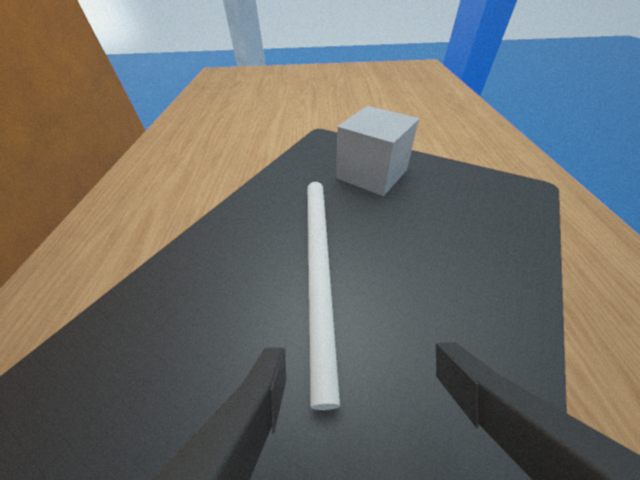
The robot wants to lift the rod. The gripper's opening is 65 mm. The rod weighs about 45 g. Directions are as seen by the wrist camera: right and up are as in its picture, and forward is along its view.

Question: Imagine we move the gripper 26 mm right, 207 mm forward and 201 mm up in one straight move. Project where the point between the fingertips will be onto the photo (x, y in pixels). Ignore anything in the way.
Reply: (356, 118)

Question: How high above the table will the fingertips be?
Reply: 53 mm

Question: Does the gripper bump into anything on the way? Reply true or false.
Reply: true

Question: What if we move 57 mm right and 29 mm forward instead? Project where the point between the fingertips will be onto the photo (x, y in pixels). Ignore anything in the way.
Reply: (456, 337)

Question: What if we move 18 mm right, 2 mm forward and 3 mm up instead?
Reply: (401, 353)
